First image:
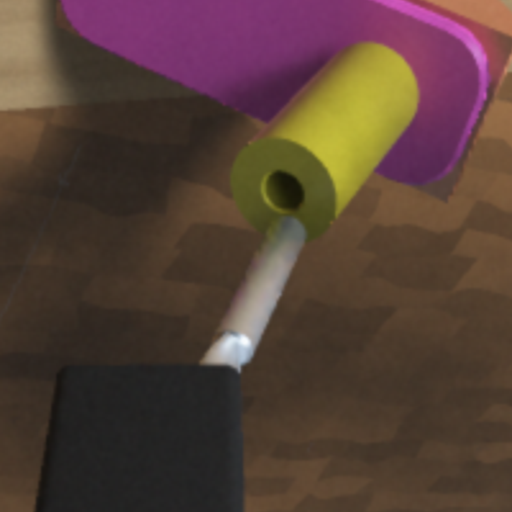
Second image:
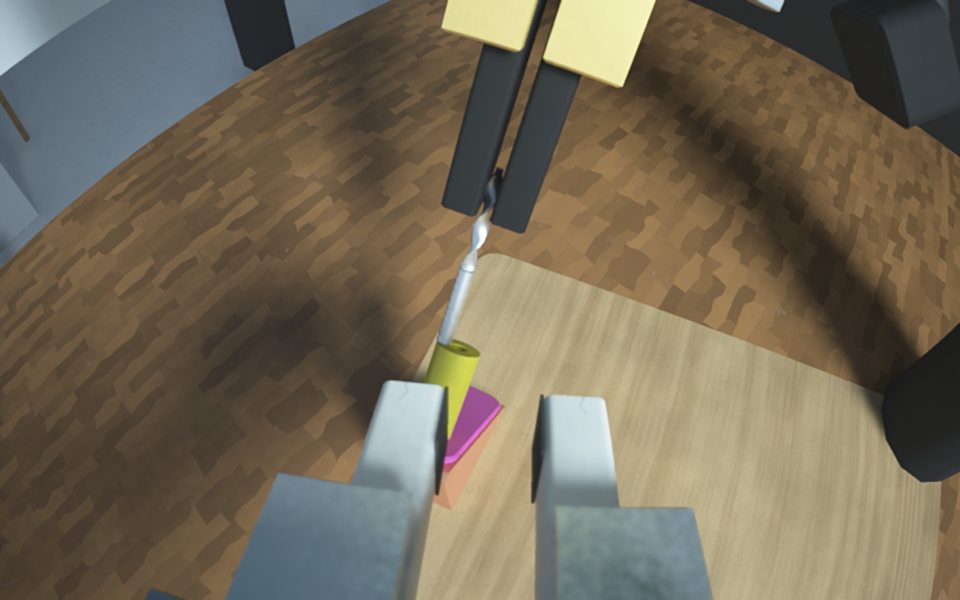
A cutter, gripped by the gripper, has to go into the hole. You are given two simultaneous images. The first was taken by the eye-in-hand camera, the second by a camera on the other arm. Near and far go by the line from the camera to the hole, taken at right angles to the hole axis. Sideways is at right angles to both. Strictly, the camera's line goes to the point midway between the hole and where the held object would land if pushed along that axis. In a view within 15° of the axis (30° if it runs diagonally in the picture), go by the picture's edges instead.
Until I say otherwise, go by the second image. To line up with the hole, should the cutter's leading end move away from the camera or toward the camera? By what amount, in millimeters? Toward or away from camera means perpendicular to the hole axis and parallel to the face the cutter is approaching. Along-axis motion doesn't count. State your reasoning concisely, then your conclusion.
The second image: leading end at (443, 341), hole at (458, 347)
The first image: leading end at (288, 230), hole at (282, 192)
Let g be the gap along the axis, d the offset away from the second image's camera, and s the offset to the right in the second image
s ≈ -6.0 mm
In the second image it looks 0.1 mm out along the axis: 0.95 g + 0.3 d = 0.1
In the first image it looks 4.4 mm across the axis (right is positive): -0.81 d - 0.59 s = 4.4
Solving: g = 0.4 mm, d = -1.1 mm
Answer: away, 1.1 mm
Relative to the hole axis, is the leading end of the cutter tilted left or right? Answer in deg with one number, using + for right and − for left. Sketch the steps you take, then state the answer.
Leading end at (443, 341)
50 mm back along its center line: (484, 215)
If it were straight, that would be at (487, 213)
The difference has a component of 1.9 px left
At about 2.89 px/mm, that's 1.9 / 2.89 = 0.7 mm
Its tail end leans asin(0.7 / 50) = 1° that way, so its leading end points right
Answer: 1
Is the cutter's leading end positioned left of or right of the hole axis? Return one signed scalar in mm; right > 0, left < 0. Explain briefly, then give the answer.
Leading end at (443, 341), hole at (458, 347)
Gap along the axis ≈ 0.5 mm
Pushed straight in, it lands at (443, 343)
Its miss has a component of 16.0 px left
Scale that way ≈ 2.69 px/mm
Offset = 16.0 / 2.69 = 5.9 mm
Answer: -5.9
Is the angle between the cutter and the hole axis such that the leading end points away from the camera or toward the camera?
away
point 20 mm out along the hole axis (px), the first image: (223, 260)
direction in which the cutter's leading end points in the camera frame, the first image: [0.31, -0.65, 0.70]
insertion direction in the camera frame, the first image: [0.45, -0.61, 0.66]
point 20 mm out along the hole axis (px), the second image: (476, 298)
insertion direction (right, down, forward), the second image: [-0.32, 0.92, 0.21]
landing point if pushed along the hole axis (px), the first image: (289, 229)
